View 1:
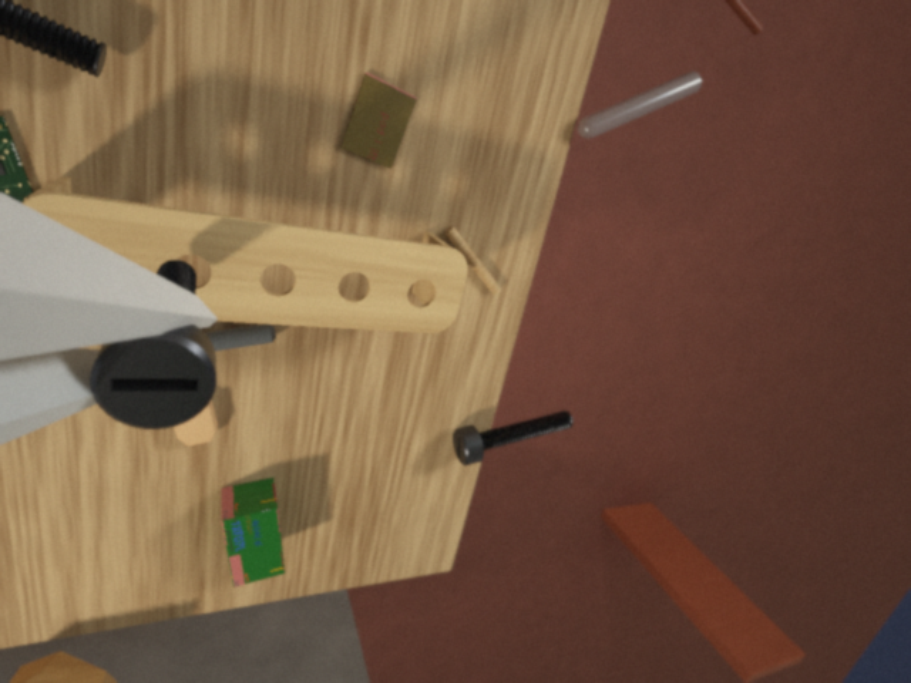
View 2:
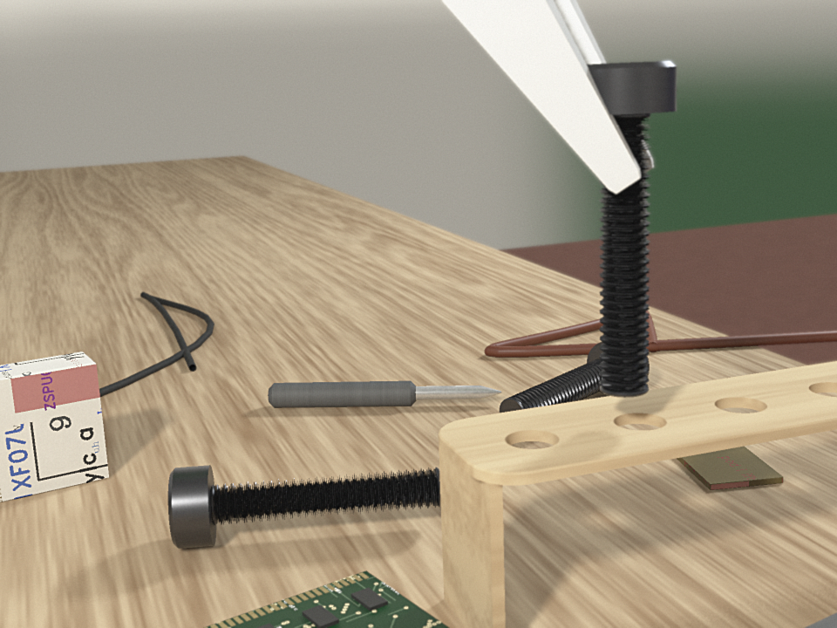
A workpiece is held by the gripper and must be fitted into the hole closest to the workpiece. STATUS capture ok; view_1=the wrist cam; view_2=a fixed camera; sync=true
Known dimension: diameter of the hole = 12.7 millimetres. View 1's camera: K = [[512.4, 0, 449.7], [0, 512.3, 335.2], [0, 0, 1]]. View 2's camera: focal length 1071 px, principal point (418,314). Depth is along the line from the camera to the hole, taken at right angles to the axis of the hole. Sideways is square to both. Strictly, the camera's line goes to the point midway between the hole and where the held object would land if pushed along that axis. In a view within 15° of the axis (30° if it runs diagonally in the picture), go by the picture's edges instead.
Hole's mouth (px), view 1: (191,272)
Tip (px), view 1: (177,276)
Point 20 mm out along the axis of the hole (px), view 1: (188,291)
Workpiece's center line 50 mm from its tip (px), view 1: (165,334)
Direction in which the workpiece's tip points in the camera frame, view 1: [-0.39, -0.39, 0.84]
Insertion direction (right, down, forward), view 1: [-0.37, -0.41, 0.83]
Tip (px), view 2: (624,391)
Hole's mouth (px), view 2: (640,421)
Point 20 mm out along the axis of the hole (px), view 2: (640,341)
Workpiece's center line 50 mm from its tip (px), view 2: (624,182)
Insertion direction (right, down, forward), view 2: [0.04, 0.97, 0.24]
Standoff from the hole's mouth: 8 mm
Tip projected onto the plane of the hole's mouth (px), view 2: (623,422)
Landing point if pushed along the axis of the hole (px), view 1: (178,268)

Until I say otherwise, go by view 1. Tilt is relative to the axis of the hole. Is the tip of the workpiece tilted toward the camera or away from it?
away

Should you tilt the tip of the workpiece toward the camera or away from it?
toward

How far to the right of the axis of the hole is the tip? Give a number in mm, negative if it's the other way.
-4

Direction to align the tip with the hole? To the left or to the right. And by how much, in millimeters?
Right, 4 mm

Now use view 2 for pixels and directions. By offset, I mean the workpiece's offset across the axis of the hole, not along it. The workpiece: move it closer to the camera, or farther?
Farther

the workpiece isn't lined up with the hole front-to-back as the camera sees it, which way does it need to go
back, away from the camera
